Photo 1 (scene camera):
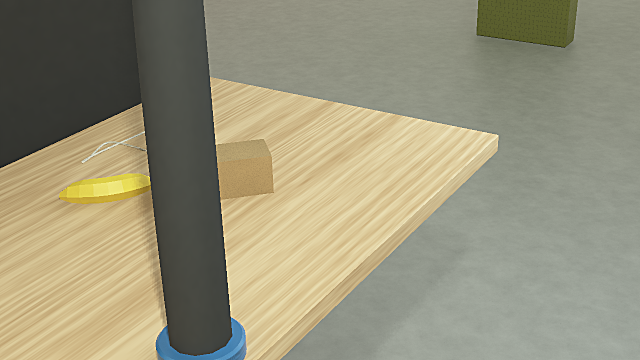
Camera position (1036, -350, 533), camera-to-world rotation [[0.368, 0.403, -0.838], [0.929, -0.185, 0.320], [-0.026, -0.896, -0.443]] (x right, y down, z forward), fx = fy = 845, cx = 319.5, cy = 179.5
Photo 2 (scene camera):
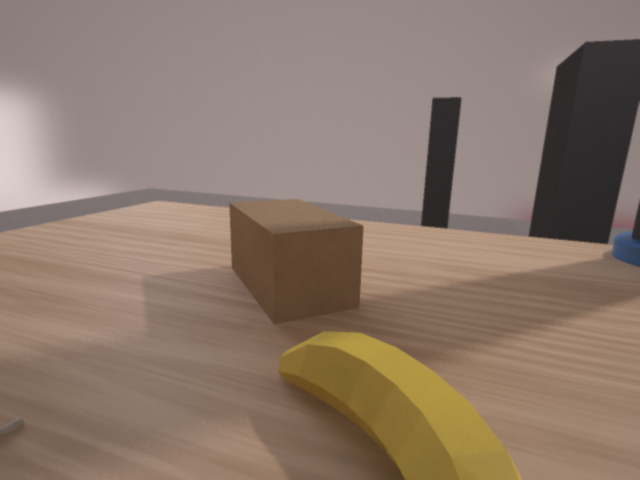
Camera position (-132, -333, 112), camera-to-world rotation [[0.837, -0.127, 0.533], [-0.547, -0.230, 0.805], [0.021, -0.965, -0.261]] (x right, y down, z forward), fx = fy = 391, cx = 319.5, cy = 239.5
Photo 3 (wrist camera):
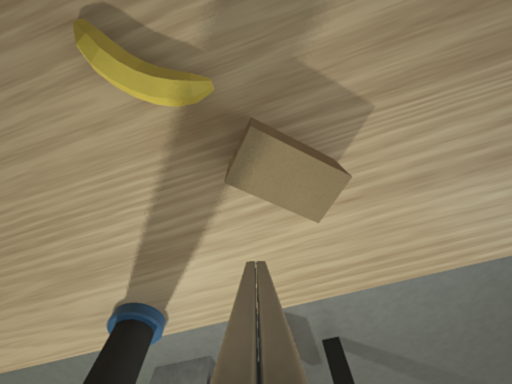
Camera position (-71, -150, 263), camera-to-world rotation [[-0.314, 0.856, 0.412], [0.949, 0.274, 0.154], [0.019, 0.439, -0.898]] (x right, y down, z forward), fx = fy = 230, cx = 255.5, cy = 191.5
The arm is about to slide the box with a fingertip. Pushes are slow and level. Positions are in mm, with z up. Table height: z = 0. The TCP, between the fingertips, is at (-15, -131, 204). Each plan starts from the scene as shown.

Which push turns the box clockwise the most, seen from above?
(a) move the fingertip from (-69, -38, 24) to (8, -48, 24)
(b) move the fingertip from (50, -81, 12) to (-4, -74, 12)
(a)

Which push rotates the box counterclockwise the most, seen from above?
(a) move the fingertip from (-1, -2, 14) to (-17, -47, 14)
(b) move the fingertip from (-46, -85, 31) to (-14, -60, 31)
(a)

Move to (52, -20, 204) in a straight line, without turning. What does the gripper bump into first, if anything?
Nothing

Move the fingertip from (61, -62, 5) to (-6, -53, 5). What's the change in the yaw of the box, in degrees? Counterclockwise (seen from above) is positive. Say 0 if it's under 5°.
44

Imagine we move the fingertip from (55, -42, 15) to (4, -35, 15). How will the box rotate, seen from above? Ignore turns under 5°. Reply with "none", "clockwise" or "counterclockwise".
counterclockwise

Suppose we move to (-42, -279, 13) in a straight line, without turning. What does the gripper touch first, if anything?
The banana

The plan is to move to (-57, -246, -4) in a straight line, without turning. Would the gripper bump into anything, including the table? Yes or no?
Yes
